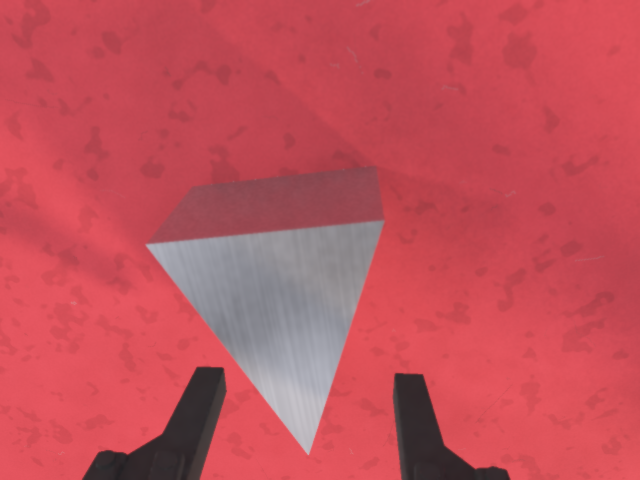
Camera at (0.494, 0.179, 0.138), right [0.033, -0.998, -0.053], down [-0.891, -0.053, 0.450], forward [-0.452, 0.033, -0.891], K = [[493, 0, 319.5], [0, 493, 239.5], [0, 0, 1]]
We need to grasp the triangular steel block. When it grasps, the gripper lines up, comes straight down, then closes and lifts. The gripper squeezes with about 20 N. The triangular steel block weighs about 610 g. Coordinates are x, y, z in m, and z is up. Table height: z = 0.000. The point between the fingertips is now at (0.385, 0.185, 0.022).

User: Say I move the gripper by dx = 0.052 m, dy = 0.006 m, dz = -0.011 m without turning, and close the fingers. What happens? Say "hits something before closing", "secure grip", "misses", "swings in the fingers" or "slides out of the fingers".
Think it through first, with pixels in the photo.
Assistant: Open fingertips: (203, 211) and (387, 214)
Their height above the table: 0.011 m
Way in: a finger hits the triangular steel block at (170, 276).
Answer: hits something before closing

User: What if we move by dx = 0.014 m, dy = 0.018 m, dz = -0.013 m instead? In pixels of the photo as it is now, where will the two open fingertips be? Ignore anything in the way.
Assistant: (175, 316) and (336, 321)

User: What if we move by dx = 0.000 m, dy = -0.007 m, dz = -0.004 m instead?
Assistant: (250, 372) and (415, 378)

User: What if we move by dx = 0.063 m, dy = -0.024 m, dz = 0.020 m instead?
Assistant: (299, 229) and (543, 233)
